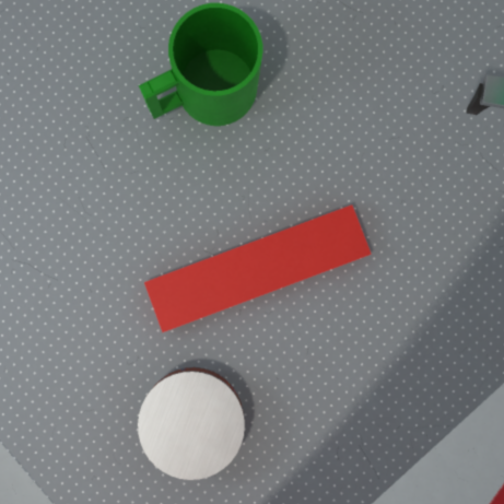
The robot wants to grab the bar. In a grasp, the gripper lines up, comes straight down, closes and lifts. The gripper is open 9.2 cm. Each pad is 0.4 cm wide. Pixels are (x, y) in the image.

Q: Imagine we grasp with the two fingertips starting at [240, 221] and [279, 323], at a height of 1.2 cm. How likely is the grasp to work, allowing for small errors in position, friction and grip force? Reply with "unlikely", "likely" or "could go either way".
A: likely
